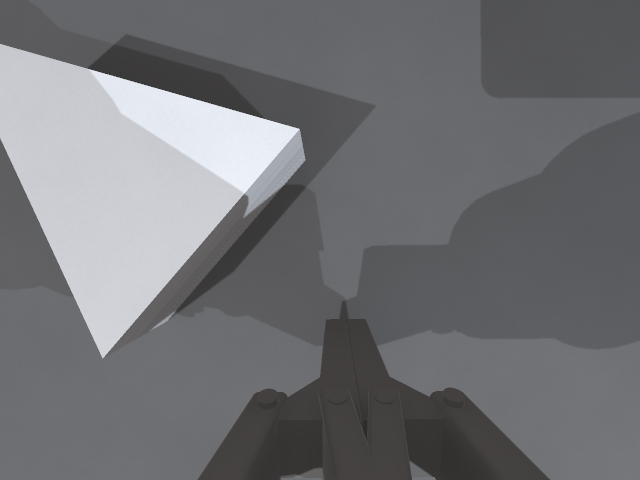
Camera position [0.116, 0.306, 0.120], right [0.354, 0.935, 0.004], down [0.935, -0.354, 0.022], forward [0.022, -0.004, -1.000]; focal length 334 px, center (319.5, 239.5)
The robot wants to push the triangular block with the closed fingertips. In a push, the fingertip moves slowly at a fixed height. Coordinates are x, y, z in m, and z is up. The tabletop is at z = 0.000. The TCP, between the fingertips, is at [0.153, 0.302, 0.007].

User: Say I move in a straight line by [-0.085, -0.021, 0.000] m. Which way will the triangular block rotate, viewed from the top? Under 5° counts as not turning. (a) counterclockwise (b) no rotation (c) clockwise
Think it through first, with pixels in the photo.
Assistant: The push goes from [345, 339] to [198, 126].
In the photo, it goes mostly up.
The center of mass is at [153, 184]. Projected to the push's height, it's at [169, 188].
The push's line passes right of the center of mass.
Pushing up, right of the center of mass, turns it counterclockwise.
Answer: a
